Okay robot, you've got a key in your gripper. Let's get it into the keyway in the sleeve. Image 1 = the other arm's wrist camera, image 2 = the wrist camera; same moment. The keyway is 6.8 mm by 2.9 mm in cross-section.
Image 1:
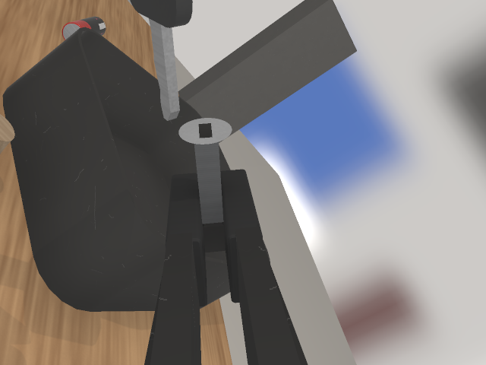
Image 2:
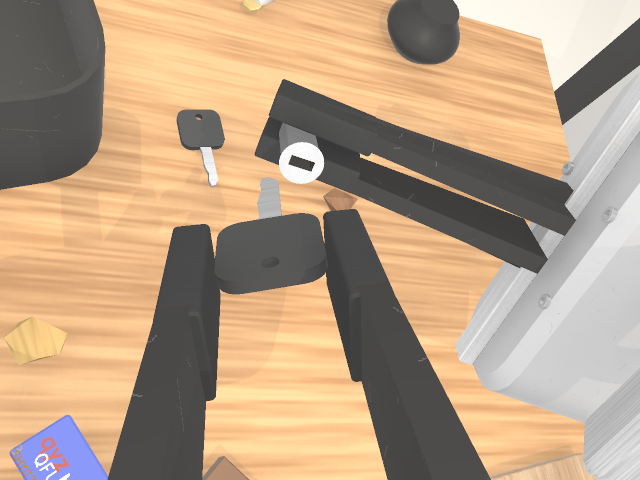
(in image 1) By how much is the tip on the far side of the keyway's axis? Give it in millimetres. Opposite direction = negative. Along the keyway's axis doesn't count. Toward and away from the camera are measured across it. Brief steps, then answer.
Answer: Image 1: tip at [170, 118], keyway at [205, 130]
Image 2: tip at [266, 181], keyway at [301, 163]
Let g be the gap along the axis, d the offset away from image 1's camera, and s the offset to the right in image 1
s ≈ -7.9 mm
In image 1 it looks 3.6 mm out along the axis: 0.87 g + 0.48 d + 0.02 s = 3.6
In image 2 it looks -10.3 mm across the axis (right is positive): -0.89 d + 0.45 s = -10.3
Solving: g = 0.1 mm, d = 7.6 mm
Answer: +7.6
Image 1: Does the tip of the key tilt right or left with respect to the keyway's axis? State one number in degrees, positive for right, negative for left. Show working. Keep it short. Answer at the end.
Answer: Tip at [170, 118]
20 mm back along its center line: [160, 35]
If it were straight, that would be at [159, 35]
The difference has a component of 1.9 px right
At about 4.67 px/mm, that's 1.9 / 4.67 = 0.4 mm
Its rear end leans asin(0.4 / 20) = 1° that way, so its tip points left
Answer: -1
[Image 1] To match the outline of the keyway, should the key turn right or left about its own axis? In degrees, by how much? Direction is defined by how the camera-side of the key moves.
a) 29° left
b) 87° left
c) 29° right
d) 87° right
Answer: a
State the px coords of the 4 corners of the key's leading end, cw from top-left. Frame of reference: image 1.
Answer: [163, 117], [172, 115], [176, 118], [167, 120]
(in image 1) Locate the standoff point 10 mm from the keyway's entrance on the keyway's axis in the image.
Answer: [202, 90]
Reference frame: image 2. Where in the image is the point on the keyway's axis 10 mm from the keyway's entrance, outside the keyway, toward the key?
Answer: [304, 179]
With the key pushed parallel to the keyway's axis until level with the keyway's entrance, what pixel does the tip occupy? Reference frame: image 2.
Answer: [266, 181]
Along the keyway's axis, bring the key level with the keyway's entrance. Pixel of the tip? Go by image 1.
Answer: [170, 118]
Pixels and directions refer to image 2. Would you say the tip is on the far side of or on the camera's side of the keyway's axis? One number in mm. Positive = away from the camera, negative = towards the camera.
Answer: +4.4
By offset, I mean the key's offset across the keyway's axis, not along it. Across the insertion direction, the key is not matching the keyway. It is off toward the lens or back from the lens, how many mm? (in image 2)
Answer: Back from the lens, 4.4 mm.
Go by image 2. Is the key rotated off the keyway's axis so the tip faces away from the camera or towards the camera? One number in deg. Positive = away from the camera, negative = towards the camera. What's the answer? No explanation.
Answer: +1
